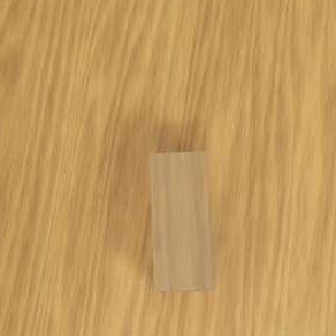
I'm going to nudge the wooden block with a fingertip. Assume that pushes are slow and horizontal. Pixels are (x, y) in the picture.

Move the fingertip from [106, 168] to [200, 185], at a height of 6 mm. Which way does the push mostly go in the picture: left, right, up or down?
right

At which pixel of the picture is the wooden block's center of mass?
[180, 225]

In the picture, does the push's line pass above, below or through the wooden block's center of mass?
Above it

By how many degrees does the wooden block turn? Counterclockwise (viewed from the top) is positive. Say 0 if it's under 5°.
-44
